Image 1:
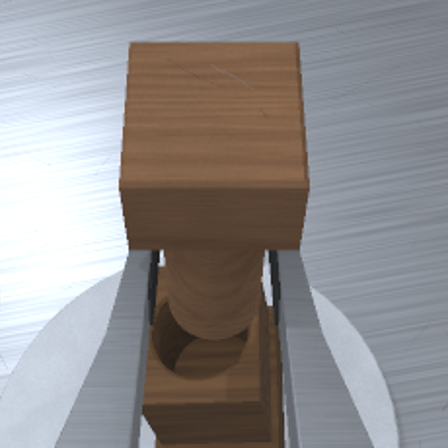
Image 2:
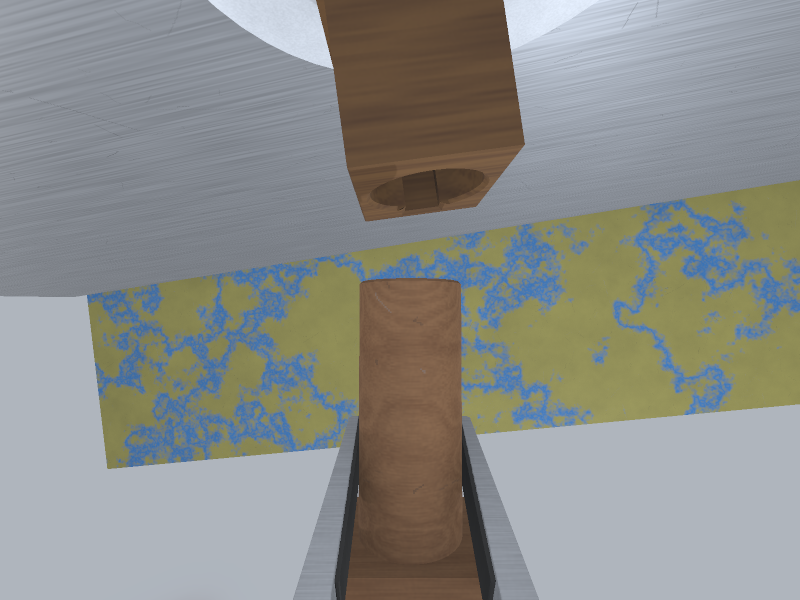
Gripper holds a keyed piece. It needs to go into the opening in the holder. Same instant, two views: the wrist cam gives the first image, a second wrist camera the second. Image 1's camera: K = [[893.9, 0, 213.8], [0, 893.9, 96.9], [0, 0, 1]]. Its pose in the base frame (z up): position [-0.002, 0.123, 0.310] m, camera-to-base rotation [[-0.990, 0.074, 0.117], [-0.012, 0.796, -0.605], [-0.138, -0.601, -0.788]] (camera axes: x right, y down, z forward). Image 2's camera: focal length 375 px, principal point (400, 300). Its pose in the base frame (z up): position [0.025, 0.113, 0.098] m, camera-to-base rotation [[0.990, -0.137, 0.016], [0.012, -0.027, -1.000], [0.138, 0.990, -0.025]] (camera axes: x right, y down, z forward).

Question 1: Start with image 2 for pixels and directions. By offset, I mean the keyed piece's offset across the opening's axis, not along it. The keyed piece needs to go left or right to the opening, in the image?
Right
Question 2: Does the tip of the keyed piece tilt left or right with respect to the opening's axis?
Right
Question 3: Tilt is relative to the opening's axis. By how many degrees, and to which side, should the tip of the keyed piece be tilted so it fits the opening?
8° to the left
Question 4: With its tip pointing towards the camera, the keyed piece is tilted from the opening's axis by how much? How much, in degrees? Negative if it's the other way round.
-1
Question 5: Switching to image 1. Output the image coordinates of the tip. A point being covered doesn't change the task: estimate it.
(214, 296)
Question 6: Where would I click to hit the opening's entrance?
(199, 329)
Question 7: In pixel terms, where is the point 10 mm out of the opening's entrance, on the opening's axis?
(194, 315)
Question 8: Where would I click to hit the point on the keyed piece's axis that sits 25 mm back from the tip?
(214, 253)
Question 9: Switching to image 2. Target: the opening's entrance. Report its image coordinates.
(427, 192)
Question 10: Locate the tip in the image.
(410, 282)
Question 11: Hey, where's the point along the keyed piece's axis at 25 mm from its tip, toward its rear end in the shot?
(410, 386)
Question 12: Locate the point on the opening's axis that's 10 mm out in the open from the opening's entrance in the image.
(432, 233)
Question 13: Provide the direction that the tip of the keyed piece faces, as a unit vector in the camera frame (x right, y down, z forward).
[0.00, -1.00, 0.03]
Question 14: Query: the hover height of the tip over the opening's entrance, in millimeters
21.1
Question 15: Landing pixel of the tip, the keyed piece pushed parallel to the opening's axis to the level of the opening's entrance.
(398, 196)
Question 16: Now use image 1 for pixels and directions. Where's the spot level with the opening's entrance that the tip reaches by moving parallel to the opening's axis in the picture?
(224, 328)
